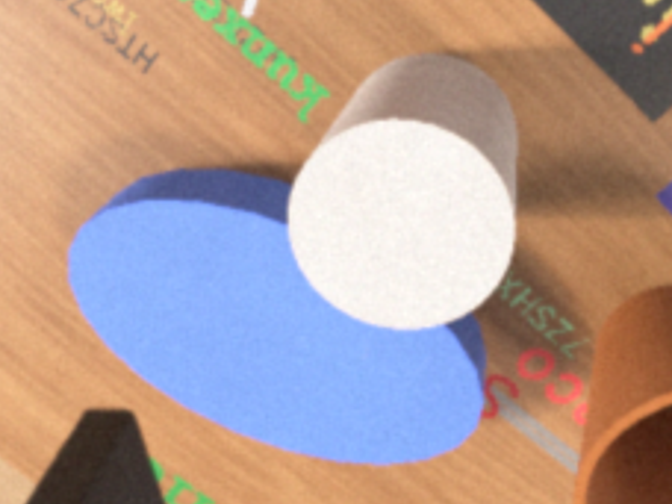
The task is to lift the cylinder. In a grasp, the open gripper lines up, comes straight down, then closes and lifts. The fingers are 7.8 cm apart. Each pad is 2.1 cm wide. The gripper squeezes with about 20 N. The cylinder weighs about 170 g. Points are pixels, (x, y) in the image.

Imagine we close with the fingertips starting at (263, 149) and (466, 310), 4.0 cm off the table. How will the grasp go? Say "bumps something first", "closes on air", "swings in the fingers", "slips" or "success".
success
